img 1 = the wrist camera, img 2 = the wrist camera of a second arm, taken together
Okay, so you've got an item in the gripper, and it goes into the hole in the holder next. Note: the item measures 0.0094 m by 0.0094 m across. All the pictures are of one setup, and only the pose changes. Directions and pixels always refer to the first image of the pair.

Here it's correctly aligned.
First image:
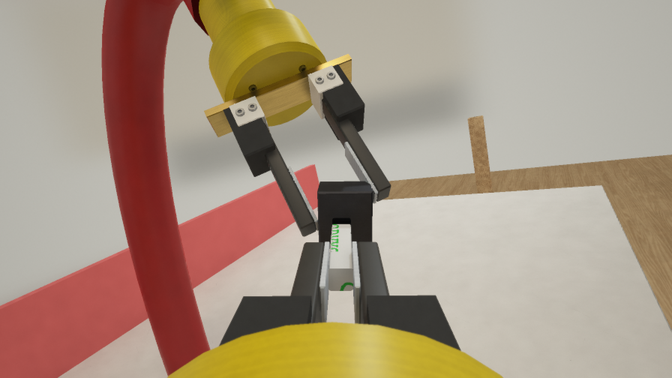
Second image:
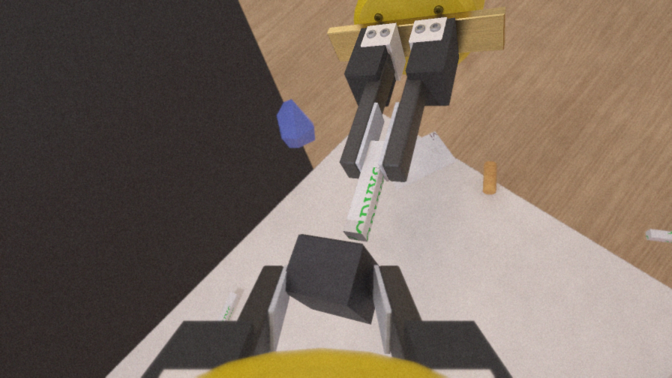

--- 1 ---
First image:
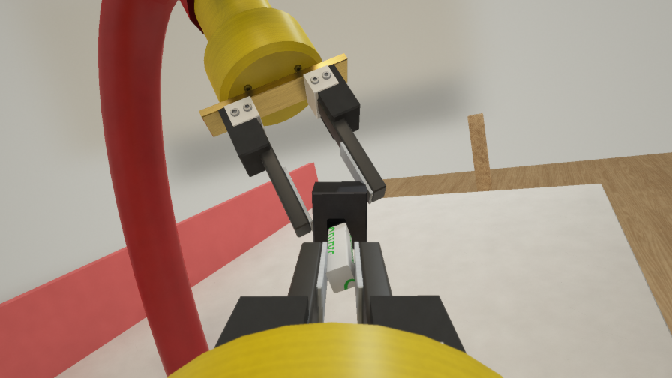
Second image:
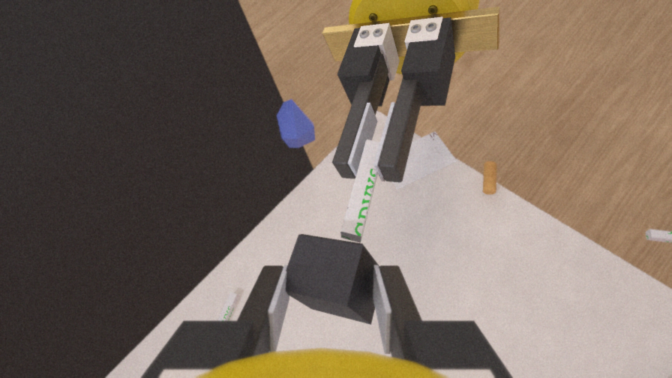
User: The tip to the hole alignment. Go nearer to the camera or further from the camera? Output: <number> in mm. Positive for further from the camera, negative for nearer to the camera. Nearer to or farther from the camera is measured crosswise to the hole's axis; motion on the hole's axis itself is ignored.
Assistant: 0

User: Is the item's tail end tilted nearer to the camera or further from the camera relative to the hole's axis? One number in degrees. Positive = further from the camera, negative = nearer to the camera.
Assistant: -1

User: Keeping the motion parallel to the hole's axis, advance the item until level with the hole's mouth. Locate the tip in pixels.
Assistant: [340, 227]

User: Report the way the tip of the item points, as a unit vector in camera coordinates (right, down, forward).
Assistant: [0.00, -0.23, 0.97]
